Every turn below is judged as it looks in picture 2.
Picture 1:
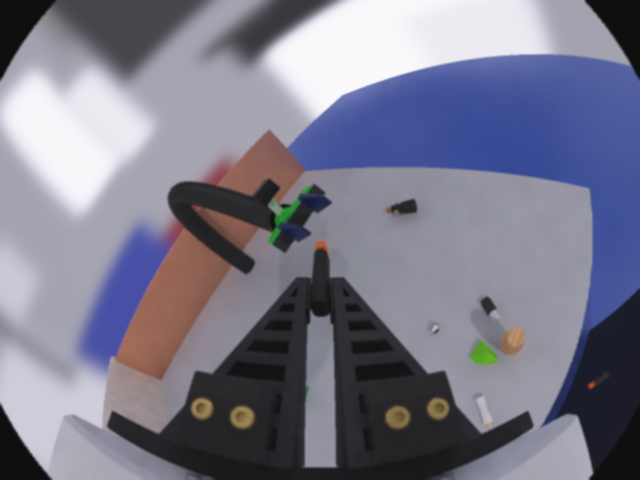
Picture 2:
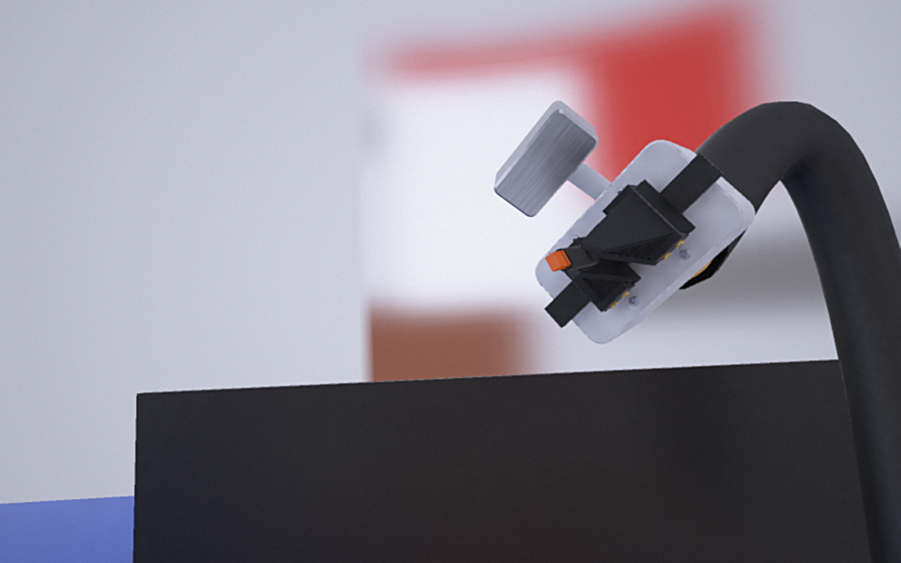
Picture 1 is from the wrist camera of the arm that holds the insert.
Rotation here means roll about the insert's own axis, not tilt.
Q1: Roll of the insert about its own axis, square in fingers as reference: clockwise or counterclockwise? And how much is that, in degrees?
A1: 14° clockwise
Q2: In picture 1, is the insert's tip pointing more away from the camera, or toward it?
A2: Away
